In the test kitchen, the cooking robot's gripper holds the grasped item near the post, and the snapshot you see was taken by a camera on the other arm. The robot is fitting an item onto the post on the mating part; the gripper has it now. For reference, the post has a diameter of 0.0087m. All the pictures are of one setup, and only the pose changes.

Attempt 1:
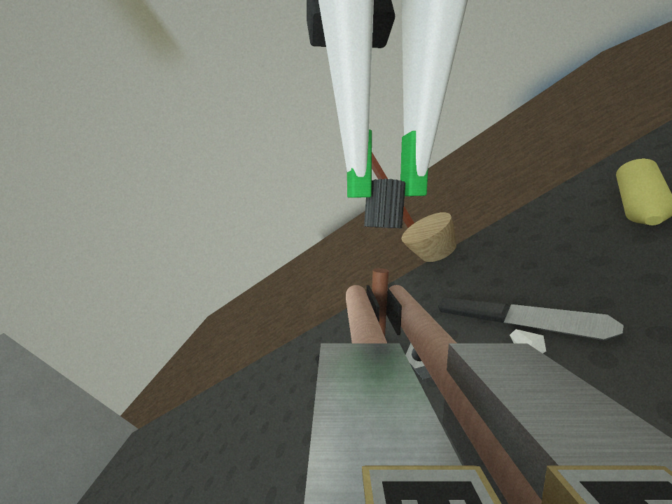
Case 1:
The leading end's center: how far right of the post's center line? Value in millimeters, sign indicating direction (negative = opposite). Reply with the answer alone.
0.0
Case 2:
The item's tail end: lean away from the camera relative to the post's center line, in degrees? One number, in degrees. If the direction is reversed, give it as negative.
7.7
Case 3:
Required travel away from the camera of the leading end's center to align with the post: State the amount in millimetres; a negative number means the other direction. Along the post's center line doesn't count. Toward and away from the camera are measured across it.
0.0
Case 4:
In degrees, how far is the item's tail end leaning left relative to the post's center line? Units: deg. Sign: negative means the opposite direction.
-1.4

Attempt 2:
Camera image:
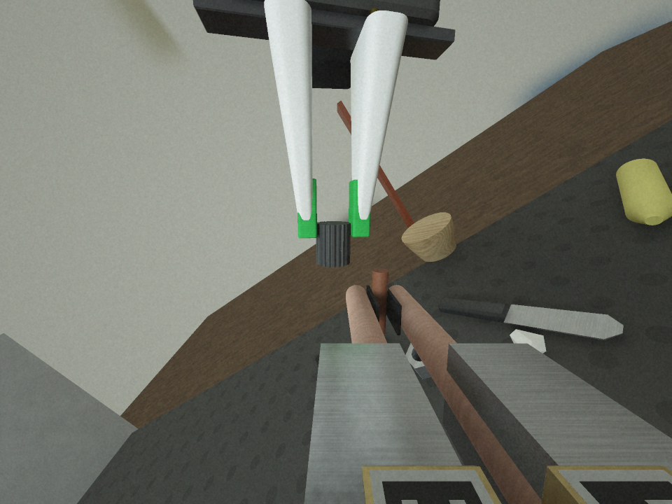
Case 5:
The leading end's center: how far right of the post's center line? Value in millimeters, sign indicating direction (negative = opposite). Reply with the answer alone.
-27.2
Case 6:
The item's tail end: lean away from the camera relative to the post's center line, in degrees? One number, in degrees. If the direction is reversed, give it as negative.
-1.4
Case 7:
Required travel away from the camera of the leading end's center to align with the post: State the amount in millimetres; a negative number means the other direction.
-5.9

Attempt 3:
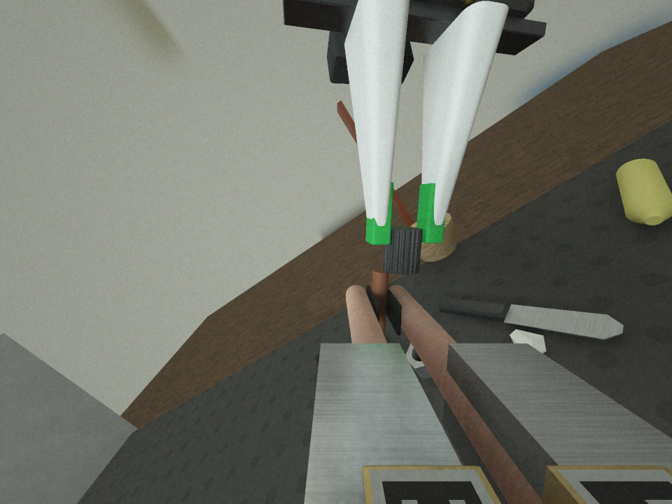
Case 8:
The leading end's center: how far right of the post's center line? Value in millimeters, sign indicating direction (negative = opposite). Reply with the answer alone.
10.6
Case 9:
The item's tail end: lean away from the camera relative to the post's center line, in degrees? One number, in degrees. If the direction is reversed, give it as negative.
0.0
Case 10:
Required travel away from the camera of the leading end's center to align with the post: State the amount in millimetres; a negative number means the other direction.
-4.2
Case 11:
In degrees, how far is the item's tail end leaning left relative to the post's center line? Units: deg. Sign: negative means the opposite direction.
0.0

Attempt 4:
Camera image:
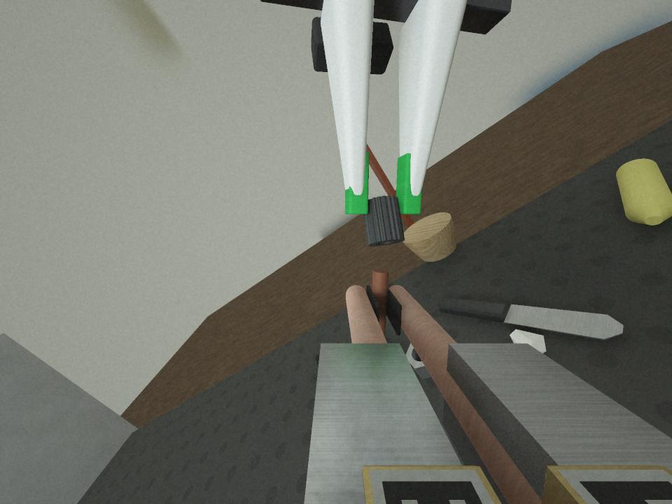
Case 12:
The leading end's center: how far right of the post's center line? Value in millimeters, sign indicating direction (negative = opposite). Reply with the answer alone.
2.1
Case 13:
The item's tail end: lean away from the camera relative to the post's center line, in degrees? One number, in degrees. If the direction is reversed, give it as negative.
17.9
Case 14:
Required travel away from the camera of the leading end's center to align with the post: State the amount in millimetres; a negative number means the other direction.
-0.8
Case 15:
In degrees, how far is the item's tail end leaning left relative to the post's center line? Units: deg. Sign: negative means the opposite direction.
11.2

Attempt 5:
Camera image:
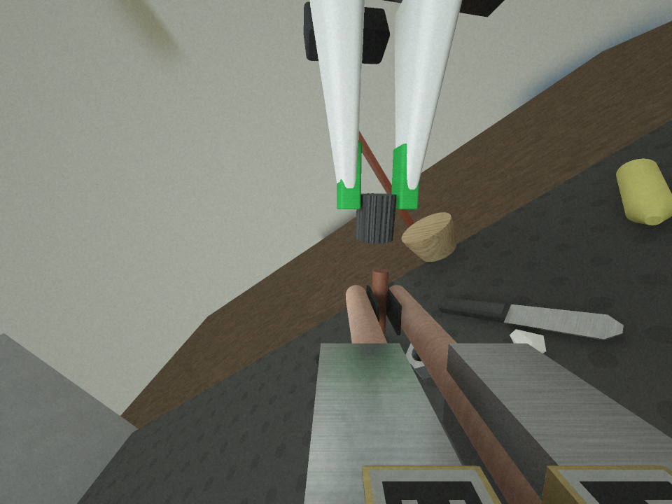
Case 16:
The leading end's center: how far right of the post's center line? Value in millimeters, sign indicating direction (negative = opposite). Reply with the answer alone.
-4.3
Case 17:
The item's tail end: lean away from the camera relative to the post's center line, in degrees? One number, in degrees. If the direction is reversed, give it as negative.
-4.9
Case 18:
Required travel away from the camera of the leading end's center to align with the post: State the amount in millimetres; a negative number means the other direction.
1.4
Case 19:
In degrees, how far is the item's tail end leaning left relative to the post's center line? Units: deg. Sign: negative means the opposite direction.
-1.0

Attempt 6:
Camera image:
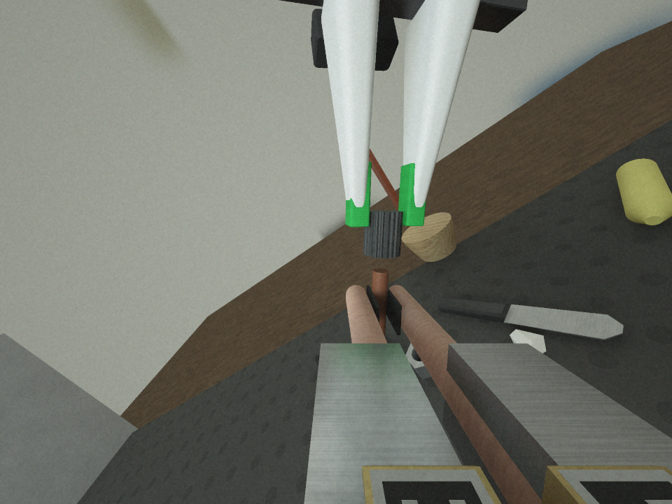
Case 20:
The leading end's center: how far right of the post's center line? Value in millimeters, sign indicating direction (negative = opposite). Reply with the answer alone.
0.0
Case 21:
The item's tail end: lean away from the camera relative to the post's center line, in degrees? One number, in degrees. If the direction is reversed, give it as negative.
0.0
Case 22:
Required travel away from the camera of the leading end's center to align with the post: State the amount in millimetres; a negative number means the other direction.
0.0
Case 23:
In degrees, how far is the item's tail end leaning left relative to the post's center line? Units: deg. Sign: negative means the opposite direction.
0.0

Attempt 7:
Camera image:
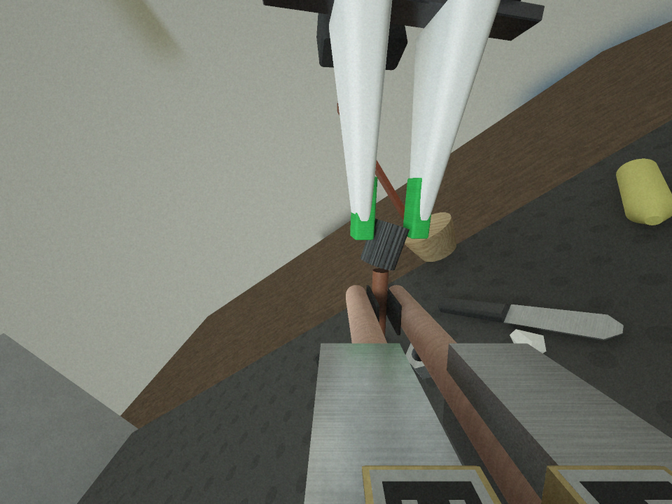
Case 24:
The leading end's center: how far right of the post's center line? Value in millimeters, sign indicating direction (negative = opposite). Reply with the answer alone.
-2.0
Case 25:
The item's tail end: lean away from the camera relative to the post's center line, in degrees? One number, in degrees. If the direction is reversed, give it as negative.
5.3
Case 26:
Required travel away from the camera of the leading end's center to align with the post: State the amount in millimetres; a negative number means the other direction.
-0.5
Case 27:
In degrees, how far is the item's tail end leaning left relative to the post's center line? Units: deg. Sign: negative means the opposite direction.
-16.2

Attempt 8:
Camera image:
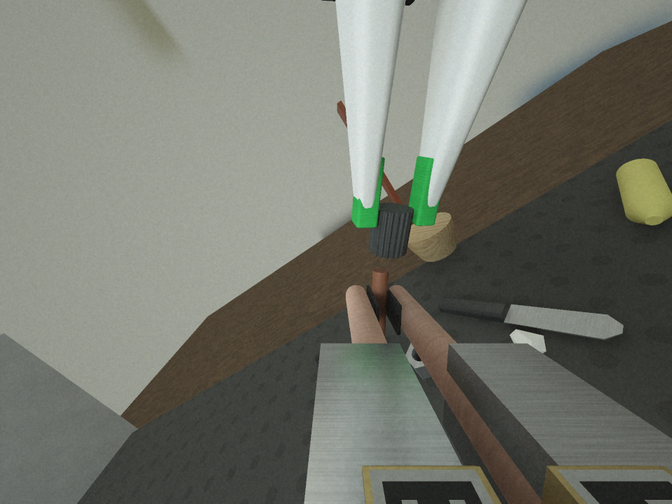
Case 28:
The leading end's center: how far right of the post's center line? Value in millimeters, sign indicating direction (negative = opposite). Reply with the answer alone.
2.8
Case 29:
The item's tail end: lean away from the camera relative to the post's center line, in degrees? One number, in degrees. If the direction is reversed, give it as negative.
-13.6
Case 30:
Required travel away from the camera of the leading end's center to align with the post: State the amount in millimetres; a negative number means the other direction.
1.8
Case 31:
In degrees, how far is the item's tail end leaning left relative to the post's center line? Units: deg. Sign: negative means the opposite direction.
-4.3
